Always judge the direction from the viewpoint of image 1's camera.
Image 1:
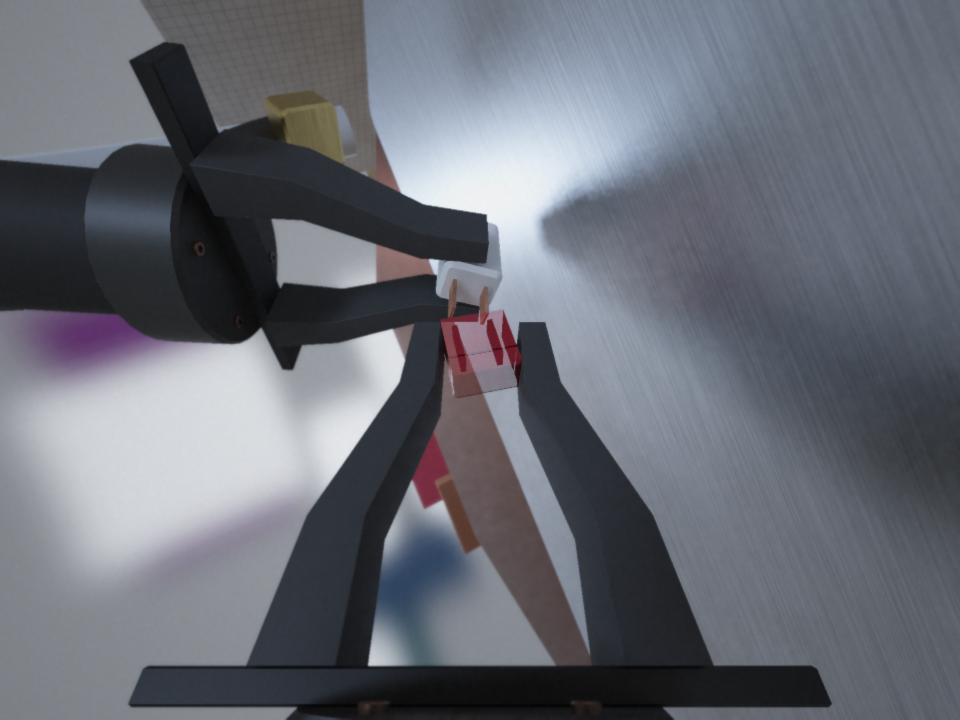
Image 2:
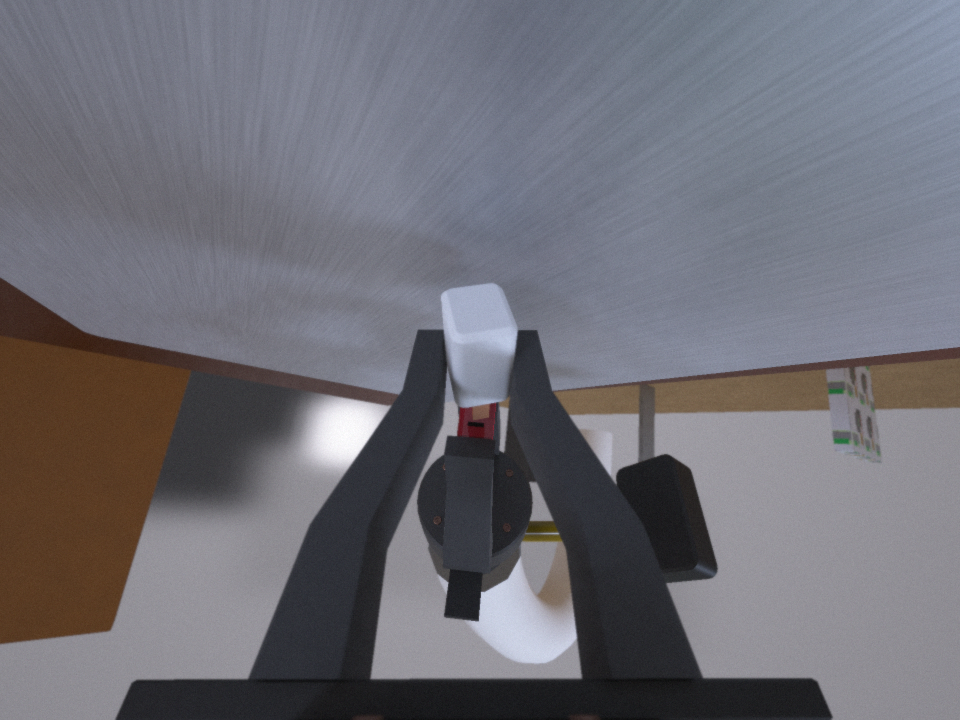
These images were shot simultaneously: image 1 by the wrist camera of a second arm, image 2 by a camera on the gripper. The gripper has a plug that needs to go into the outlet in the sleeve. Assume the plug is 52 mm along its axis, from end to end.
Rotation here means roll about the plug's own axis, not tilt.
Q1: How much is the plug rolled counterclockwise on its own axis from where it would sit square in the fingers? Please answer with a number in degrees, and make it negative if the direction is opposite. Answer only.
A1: -12
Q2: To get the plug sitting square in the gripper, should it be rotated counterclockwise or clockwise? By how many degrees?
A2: counterclockwise, 12 deg
